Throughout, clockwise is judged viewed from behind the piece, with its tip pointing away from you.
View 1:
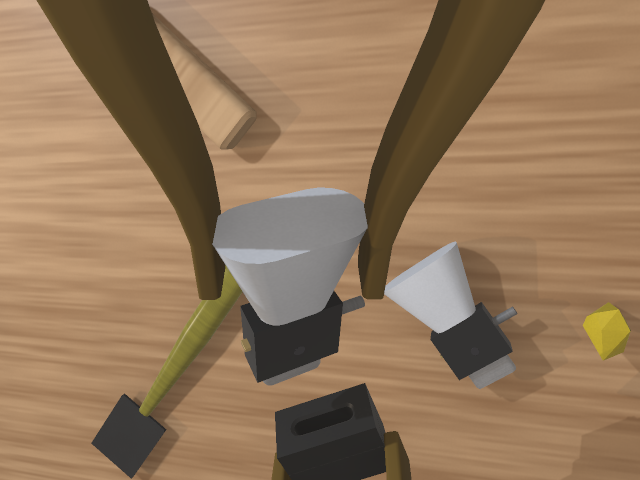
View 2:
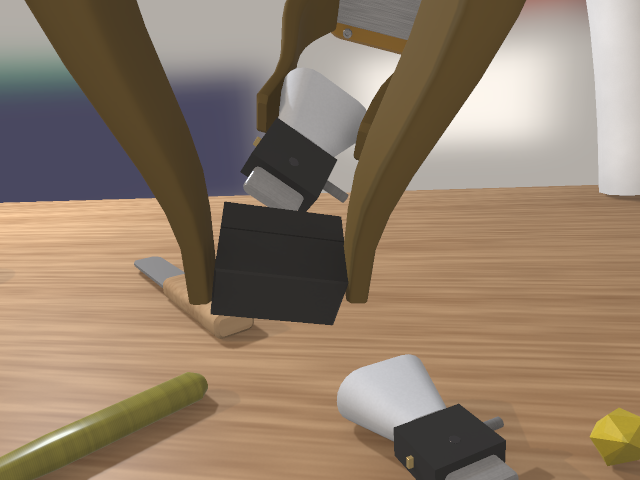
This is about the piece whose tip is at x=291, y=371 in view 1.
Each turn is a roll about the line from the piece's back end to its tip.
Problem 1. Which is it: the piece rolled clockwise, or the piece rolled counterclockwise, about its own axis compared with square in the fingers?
Counterclockwise
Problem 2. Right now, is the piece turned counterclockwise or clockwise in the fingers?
Counterclockwise
